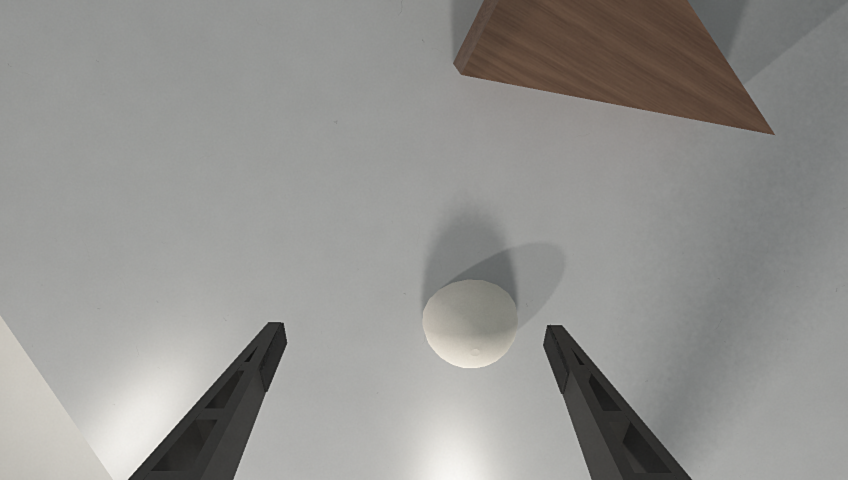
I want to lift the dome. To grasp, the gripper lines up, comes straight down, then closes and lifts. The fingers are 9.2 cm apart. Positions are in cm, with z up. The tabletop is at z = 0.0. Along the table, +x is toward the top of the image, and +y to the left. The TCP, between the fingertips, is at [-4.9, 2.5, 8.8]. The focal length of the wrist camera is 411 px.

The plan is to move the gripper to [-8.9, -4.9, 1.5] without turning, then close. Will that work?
No
